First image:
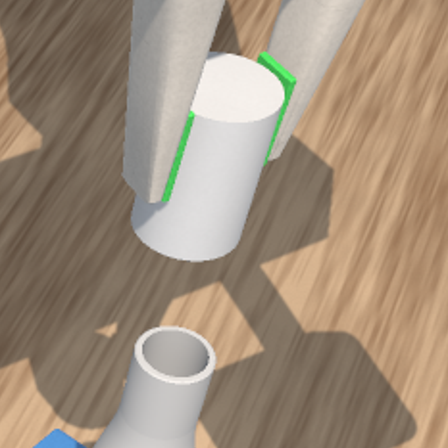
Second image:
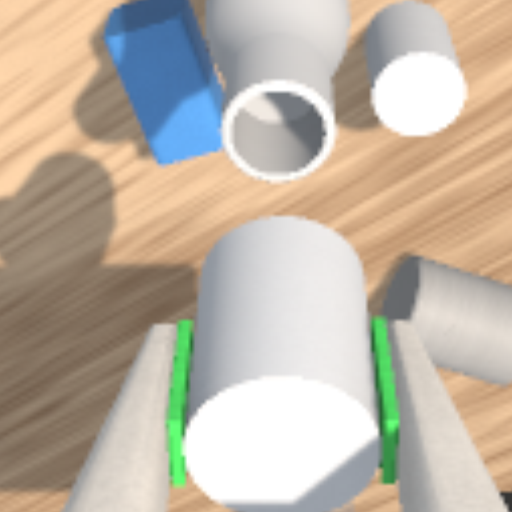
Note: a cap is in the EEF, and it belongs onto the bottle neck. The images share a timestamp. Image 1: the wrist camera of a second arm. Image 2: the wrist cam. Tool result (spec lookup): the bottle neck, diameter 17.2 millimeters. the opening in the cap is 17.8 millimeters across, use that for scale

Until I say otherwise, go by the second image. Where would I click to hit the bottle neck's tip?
(278, 133)

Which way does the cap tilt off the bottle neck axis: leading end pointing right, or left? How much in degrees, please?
right, 0.4°

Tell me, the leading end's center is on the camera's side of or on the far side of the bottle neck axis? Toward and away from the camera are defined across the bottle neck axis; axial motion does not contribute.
far side

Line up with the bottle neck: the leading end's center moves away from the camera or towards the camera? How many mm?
towards, 6.3 mm

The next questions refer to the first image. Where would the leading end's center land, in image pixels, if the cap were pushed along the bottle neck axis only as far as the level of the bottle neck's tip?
(156, 335)

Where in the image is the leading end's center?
(185, 225)

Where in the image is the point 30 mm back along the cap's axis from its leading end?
(222, 92)

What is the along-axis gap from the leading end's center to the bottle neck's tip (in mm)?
29.4 mm

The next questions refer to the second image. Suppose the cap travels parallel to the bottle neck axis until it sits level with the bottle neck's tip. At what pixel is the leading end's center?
(280, 170)

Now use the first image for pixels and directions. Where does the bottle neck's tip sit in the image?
(175, 353)

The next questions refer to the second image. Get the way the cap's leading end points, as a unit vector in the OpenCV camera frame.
[0.01, -0.58, 0.82]

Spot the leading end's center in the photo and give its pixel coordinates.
(282, 283)

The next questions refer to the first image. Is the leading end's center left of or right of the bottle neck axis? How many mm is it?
left, 4.9 mm

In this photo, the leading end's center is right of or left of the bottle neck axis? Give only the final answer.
left

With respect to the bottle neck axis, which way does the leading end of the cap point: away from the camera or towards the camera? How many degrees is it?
towards, 0.3°
